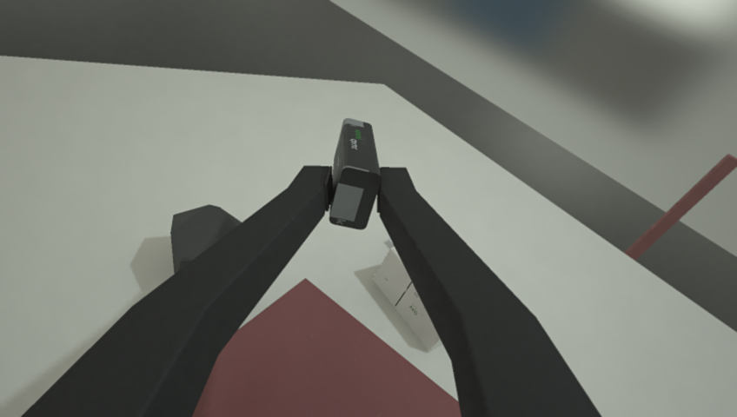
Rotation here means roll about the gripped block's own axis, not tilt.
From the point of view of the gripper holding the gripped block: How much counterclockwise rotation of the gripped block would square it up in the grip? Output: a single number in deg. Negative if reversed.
15
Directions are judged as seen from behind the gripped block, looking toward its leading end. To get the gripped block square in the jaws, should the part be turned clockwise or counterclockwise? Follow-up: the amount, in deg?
counterclockwise, 15°
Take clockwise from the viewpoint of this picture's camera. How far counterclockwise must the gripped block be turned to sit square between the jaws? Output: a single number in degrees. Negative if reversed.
15
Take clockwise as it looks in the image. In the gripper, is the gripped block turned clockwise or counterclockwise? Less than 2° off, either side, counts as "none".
clockwise
